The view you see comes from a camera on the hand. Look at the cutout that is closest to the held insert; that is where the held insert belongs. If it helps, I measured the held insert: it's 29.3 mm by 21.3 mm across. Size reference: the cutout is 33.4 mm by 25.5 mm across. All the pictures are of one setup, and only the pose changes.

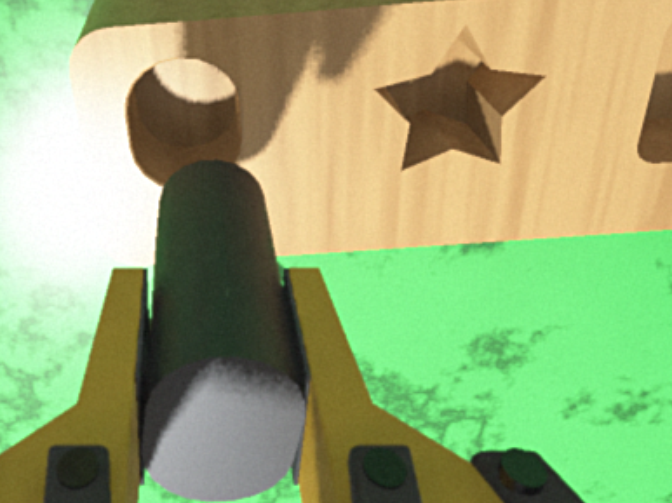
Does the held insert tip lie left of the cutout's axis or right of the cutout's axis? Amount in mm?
4.6 mm right

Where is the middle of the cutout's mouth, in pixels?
(185, 127)

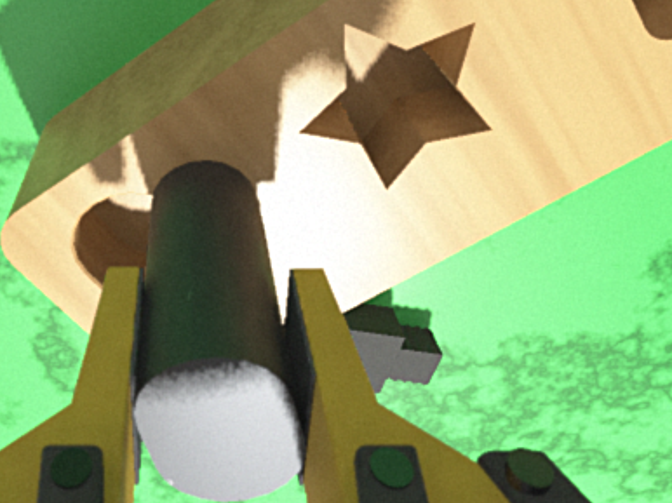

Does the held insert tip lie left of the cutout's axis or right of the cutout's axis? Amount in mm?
13.1 mm right

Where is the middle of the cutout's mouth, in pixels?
(145, 257)

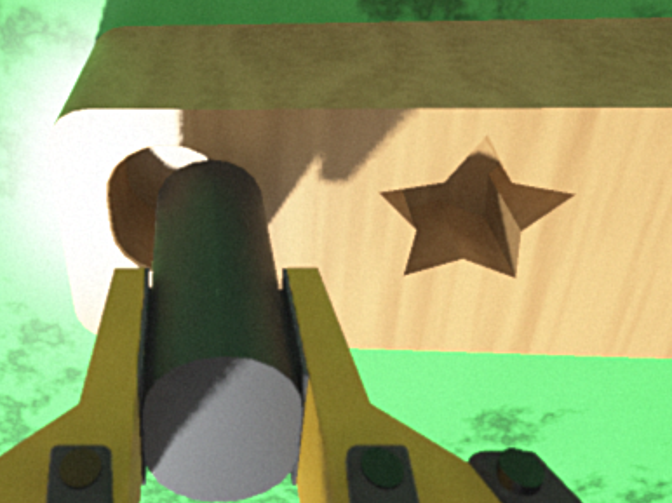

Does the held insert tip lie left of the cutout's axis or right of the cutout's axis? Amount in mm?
8.3 mm right

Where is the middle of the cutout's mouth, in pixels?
(169, 214)

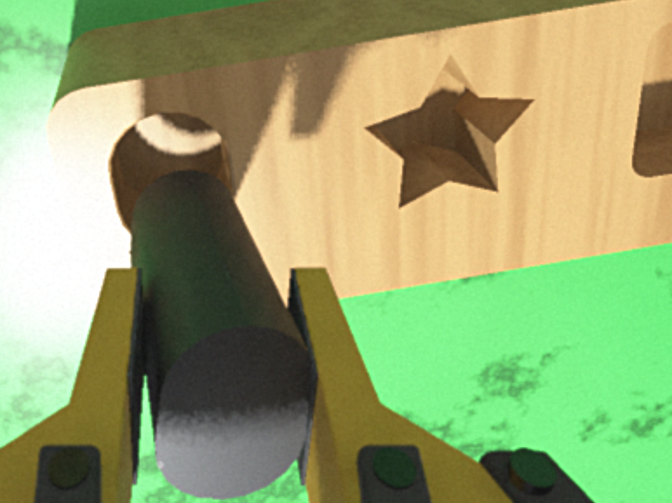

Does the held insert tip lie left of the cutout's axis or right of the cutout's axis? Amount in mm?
0.7 mm right

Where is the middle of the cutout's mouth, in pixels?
(173, 184)

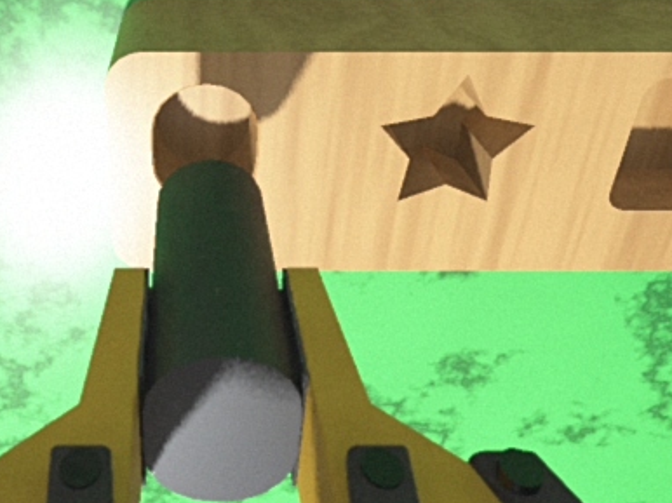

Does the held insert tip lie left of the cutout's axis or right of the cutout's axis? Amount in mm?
0.0 mm

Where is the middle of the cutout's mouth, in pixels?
(205, 147)
